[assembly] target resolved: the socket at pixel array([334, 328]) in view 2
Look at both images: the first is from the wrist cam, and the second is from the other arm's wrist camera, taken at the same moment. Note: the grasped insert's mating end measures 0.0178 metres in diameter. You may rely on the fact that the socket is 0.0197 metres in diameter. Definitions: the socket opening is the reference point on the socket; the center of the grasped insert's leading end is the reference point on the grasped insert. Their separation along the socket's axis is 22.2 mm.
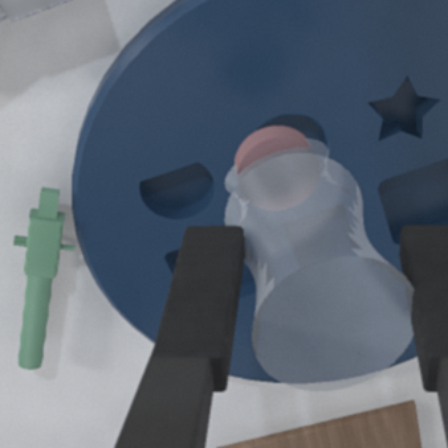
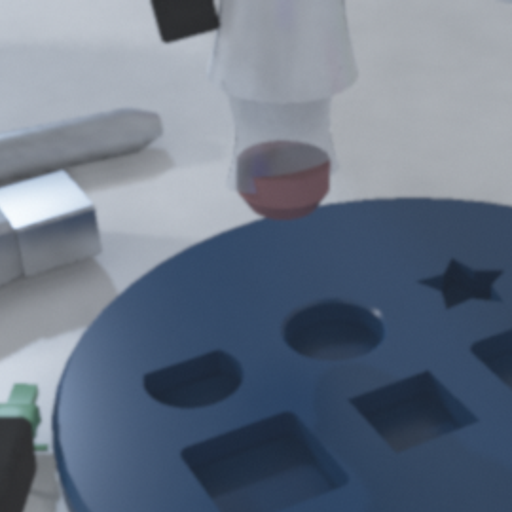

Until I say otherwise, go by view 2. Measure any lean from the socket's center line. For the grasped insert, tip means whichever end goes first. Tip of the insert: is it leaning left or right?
Left.

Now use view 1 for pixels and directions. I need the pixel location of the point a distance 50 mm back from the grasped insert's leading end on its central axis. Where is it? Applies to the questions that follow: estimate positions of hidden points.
[321, 286]

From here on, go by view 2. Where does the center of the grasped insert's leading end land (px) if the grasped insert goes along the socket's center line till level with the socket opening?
[288, 300]

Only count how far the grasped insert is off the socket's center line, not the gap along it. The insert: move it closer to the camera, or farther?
Closer

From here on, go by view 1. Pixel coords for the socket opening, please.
[289, 150]

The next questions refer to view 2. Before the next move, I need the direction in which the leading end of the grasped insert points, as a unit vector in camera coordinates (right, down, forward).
[-0.01, 0.80, 0.59]

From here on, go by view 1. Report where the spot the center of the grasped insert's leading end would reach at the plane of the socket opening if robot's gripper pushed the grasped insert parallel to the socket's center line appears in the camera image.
[261, 110]

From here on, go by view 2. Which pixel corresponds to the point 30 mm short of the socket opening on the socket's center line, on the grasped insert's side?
[330, 194]

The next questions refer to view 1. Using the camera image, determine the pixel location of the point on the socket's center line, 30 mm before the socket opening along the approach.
[308, 216]

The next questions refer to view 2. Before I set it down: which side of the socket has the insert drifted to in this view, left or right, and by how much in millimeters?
Left, 8.9 millimeters

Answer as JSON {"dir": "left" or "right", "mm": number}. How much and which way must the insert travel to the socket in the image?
{"dir": "right", "mm": 8.9}

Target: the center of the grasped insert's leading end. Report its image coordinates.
[283, 204]

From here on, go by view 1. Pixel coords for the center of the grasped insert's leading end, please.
[272, 155]

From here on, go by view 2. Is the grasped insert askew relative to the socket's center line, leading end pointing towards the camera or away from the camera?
Towards

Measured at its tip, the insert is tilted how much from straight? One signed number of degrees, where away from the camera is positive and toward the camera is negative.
-3°

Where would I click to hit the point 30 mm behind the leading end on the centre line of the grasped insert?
[282, 52]
